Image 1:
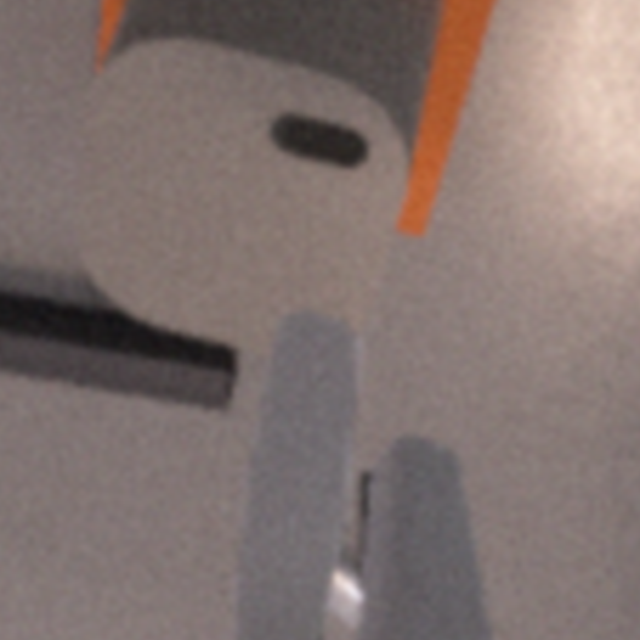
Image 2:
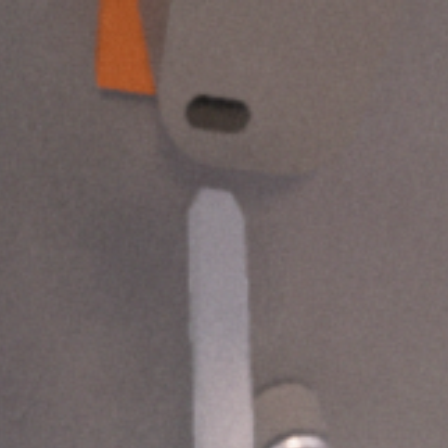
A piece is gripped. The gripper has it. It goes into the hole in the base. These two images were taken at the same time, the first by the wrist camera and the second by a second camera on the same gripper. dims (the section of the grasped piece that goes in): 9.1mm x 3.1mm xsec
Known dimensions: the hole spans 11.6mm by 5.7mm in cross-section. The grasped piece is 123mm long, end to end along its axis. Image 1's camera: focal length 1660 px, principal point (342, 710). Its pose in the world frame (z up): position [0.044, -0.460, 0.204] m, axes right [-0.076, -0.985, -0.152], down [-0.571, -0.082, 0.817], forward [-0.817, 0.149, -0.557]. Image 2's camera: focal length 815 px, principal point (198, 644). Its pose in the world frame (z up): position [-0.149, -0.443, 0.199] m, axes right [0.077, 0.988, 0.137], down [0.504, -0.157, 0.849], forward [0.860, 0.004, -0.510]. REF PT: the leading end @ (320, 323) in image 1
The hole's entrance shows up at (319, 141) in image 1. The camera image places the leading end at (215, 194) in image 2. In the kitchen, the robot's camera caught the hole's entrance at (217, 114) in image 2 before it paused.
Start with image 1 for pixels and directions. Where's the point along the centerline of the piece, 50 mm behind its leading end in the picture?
(288, 554)
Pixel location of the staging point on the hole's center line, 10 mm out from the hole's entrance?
(304, 197)
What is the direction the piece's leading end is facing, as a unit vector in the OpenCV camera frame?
[0.04, -0.57, 0.82]
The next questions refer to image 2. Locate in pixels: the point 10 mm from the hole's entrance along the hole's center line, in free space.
(226, 145)
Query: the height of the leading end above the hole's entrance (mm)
27.4 mm
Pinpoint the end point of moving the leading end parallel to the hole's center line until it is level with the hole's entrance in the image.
(192, 104)
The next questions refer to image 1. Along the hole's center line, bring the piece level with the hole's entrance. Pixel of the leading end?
(359, 159)
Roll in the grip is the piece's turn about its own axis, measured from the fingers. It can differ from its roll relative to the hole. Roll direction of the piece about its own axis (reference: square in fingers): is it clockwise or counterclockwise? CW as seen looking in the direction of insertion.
Counterclockwise
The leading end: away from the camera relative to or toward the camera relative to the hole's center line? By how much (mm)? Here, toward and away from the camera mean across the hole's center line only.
Away, 1.0 mm
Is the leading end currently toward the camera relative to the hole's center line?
No
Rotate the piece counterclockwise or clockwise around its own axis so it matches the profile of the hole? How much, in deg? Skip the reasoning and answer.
Counterclockwise, 3 degrees
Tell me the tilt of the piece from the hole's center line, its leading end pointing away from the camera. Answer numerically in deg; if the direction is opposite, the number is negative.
22
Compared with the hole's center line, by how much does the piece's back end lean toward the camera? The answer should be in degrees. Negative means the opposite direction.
22
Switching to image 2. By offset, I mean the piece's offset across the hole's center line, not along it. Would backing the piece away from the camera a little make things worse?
No
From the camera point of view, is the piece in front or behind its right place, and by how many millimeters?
In front, 3.2 mm
